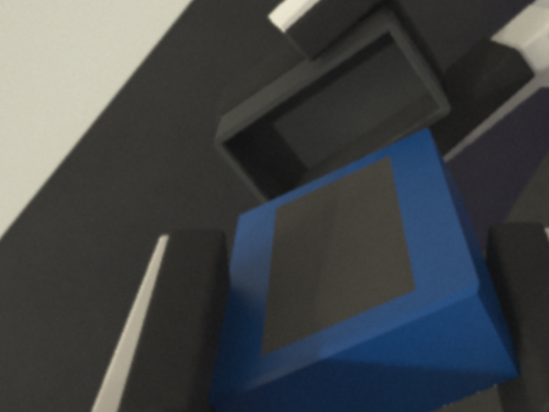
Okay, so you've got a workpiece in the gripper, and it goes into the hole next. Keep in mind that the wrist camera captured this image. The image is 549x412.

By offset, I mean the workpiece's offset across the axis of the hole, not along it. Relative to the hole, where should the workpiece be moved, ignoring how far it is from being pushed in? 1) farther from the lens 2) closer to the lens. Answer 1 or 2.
2
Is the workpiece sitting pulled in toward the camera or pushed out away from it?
Pushed out away from the camera, 6 mm.
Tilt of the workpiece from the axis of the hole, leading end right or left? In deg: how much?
0 degrees
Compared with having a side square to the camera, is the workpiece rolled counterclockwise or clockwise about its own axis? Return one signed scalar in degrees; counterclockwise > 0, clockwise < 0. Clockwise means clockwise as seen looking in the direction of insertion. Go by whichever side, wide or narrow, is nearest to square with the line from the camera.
+22
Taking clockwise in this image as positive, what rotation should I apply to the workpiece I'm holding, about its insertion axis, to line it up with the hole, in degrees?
-8°
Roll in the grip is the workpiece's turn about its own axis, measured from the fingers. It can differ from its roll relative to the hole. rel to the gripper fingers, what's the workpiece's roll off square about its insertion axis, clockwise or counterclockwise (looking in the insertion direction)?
counterclockwise
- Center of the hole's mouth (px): (331, 126)
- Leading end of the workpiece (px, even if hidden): (350, 204)
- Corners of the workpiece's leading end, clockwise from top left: (245, 215), (425, 131), (456, 194), (282, 272)
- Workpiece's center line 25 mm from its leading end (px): (356, 274)
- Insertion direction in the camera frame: [-0.04, -0.44, 0.90]
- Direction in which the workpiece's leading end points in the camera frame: [-0.04, -0.44, 0.90]
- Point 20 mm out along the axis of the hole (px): (333, 164)
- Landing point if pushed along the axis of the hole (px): (346, 149)
